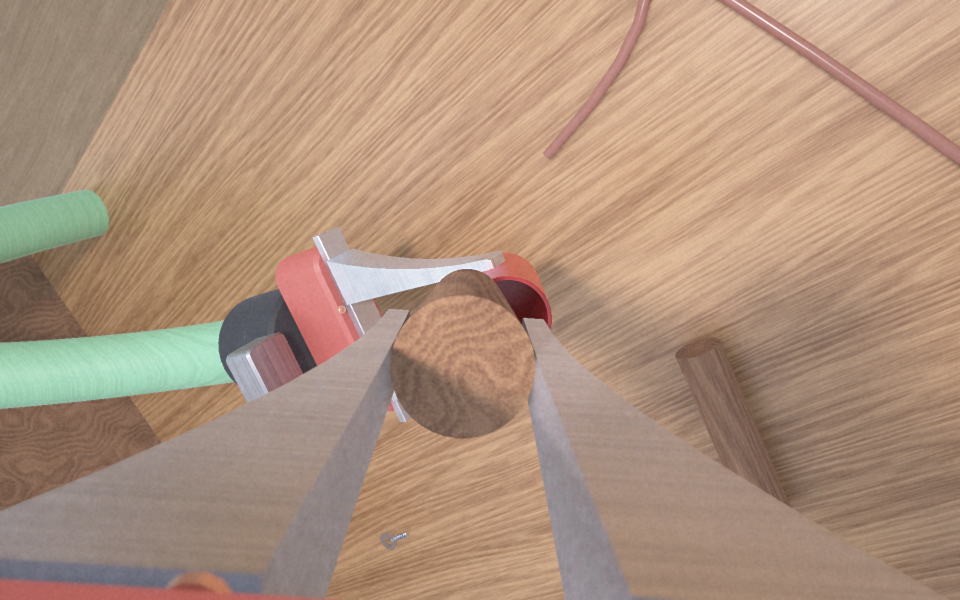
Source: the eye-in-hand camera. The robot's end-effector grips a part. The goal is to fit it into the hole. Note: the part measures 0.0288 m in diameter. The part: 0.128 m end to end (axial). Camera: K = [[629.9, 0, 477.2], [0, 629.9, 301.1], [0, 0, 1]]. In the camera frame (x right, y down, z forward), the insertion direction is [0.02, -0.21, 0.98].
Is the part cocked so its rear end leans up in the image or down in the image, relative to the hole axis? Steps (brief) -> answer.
Leading end at [467, 304]
50 mm back along its center line: [466, 319]
If it were straight, that would be at [460, 337]
The difference has a component of 17.9 px up in the image
At about 3.0 px/mm, that's 17.9 / 3.0 = 6.0 mm
Its rear end leans asin(6.0 / 50) = 7° that way, so its leading end points down in the image
Answer: up
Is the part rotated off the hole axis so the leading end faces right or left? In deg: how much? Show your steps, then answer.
Leading end at [467, 304]
50 mm back along its center line: [466, 319]
If it were straight, that would be at [460, 337]
The difference has a component of 5.4 px right
At about 3.1 px/mm, that's 5.4 / 3.1 = 1.7 mm
Its rear end leans asin(1.7 / 50) = 2° that way, so its leading end points left
Answer: 2° left
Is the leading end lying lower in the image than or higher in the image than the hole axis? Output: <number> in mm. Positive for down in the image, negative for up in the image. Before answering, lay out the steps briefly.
Leading end at [467, 304], hole at [507, 319]
Gap along the axis ≈ 11.2 mm
Pushed straight in, it lands at [468, 298]
Its miss has a component of 20.5 px up in the image
Scale that way ≈ 2.33 px/mm
Offset = 20.5 / 2.33 = 8.8 mm
Answer: -8.8
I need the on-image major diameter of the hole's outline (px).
81
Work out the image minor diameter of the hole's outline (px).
78
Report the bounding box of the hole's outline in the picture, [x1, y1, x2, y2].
[467, 279, 548, 358]
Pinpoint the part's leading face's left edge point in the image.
[431, 304]
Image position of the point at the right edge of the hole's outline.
[548, 319]
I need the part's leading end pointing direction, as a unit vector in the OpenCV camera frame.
[-0.01, -0.09, 1.00]
